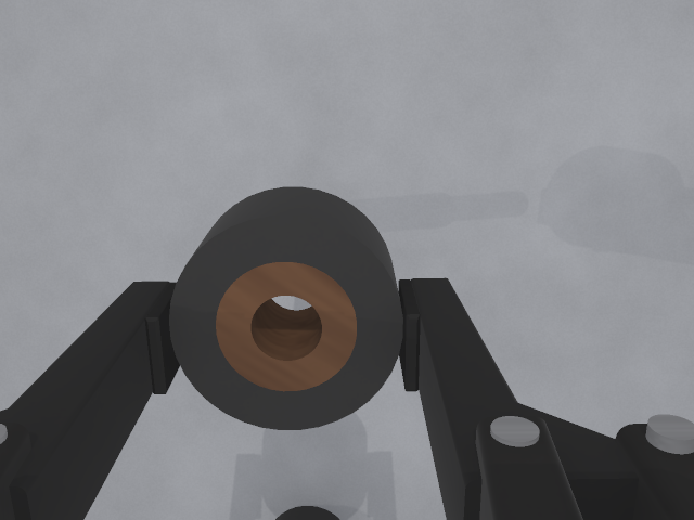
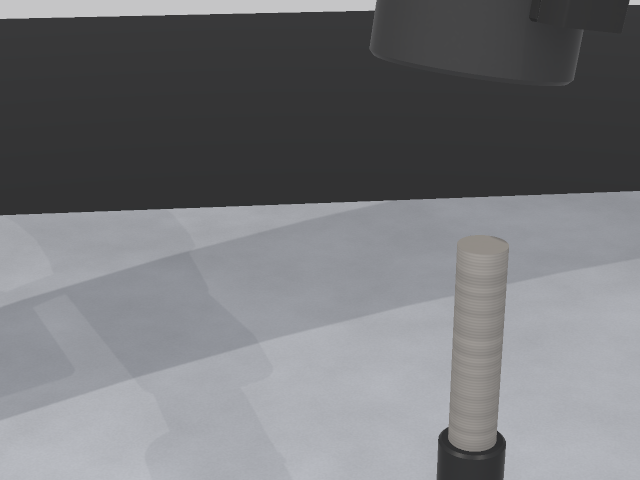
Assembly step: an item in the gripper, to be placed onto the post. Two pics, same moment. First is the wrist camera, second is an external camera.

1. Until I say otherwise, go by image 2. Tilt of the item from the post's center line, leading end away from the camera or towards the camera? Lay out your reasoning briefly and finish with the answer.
If it were straight, the item would be seen about 77° from end-on
It's seen about 85° from end-on
Its rear end leans 85 - 77 = 8° away from the camera, so its leading end points towards the camera
So: towards
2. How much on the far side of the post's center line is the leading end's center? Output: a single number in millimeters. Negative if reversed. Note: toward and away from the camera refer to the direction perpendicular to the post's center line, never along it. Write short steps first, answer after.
Leading end at (469, 67), post at (483, 244)
Gap along the axis ≈ 32.0 mm
Pushed straight on, it lands at (461, 235)
Its miss has a component of 8.1 px away from the camera
Scale that way ≈ 2.0 px/mm
Offset = 8.1 / 2.0 = 4.0 mm
So: 4.0
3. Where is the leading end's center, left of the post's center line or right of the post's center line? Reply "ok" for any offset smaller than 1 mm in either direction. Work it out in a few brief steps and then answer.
Leading end at (469, 67), post at (483, 244)
Gap along the axis ≈ 32.0 mm
Pushed straight on, it lands at (461, 235)
Its miss has a component of 21.7 px left
Scale that way ≈ 5.42 px/mm
Offset = 21.7 / 5.42 = 4.0 mm
So: left
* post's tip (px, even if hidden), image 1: (285, 261)
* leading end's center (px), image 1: (295, 282)
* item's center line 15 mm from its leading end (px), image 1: (289, 314)
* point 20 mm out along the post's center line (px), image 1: (273, 275)
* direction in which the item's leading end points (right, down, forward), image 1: [-0.01, -0.31, 0.95]
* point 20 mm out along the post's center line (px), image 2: (488, 140)
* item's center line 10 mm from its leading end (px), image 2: (479, 10)
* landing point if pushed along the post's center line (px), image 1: (310, 258)
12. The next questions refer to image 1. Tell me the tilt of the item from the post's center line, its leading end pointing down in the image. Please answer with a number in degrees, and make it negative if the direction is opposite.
-10
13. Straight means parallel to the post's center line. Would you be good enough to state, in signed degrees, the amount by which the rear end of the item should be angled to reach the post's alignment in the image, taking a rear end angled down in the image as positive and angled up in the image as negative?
-10°
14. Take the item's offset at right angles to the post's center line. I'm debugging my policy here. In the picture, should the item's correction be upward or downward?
Downward
